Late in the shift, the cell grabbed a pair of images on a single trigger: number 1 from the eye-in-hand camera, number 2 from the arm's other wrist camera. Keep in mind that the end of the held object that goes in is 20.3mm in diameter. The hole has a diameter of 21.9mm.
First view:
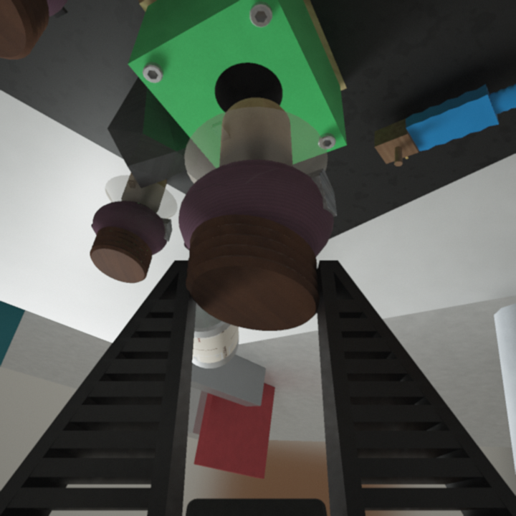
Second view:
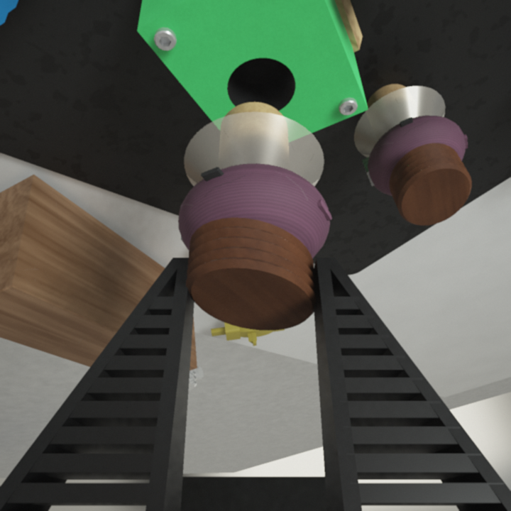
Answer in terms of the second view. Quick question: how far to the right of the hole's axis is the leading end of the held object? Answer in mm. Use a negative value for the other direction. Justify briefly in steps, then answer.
Tip at (254, 128), hole at (261, 88)
Gap along the axis ≈ 16.3 mm
Pushed straight in, it lands at (252, 92)
Its miss has a component of 9.5 px to the left
Scale that way ≈ 3.11 px/mm
Offset = 9.5 / 3.11 = 3.1 mm
So: -3.1
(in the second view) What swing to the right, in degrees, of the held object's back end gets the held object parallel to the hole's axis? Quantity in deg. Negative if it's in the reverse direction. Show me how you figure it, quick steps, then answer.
Tip at (254, 128)
50 mm back along its center line: (254, 271)
If it were straight, that would be at (261, 273)
The difference has a component of 7.5 px to the left
At about 4.1 px/mm, that's 7.5 / 4.1 = 1.8 mm
Its back end leans asin(1.8 / 50) = 2° that way, so its tip points to the right
So: 2
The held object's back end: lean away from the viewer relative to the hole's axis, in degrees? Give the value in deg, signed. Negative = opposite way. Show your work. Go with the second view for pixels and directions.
If it were straight, the held object would be seen about 43° from end-on
It's seen about 42° from end-on
Its back end leans 43 - 42 = 1° toward the viewer, so its tip points away from the viewer
So: -1
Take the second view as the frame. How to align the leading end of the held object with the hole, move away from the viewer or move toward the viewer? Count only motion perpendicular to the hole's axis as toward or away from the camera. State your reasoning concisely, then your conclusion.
The second view: tip at (254, 128), hole at (261, 88)
The first view: tip at (256, 125), hole at (248, 94)
Let g be the gap along the axis, d the offset away from the second view's camera, and s the offset to the right in the second view
s ≈ -3.1 mm
In the second view it looks 11.0 mm out along the axis: 0.62 g + 0.78 d + 0.01 s = 11.0
In the first view it looks 8.3 mm out along the axis: 0.59 g - 0.8 d + 0.11 s = 8.3
Solving: g = 16.3 mm, d = 1.2 mm
So: Toward
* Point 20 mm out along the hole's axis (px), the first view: (245, 136)
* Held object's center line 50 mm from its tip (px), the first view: (256, 270)
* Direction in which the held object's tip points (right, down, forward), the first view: [0.00, -0.85, 0.52]
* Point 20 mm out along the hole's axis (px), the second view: (264, 133)
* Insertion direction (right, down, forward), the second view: [-0.04, -0.86, 0.50]
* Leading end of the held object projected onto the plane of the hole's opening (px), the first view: (258, 90)
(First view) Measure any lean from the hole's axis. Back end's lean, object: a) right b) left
a
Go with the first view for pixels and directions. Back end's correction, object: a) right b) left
b
